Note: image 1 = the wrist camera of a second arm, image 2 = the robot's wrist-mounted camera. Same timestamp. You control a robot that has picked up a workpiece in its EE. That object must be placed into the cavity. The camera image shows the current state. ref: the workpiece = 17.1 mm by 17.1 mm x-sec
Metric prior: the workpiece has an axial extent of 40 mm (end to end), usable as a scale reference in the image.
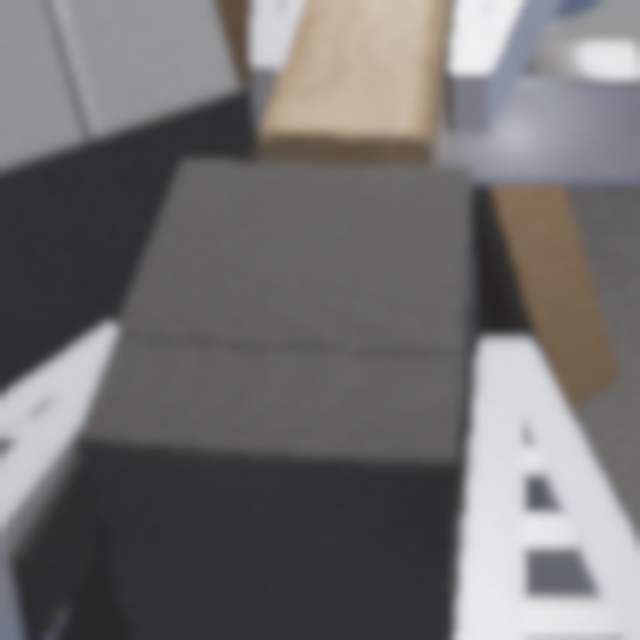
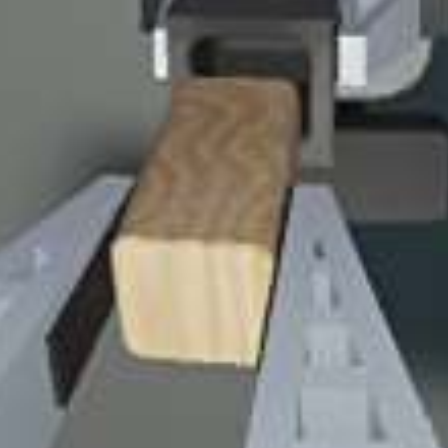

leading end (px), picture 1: [346, 208]
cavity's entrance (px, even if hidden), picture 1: [335, 280]
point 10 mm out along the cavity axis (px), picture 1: [346, 217]
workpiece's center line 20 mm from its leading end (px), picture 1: [366, 105]
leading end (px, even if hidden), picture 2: [238, 130]
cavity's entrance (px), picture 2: [249, 94]
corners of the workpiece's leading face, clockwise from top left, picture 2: [178, 77], [294, 81], [296, 179], [185, 175]
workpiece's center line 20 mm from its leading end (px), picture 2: [219, 207]
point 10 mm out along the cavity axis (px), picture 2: [241, 125]
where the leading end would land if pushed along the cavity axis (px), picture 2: [247, 93]
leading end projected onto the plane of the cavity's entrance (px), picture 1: [332, 282]
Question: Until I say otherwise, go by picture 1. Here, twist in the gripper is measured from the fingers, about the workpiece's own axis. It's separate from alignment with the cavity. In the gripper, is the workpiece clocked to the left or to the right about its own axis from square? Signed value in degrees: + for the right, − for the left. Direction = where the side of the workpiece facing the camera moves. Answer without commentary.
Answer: 0
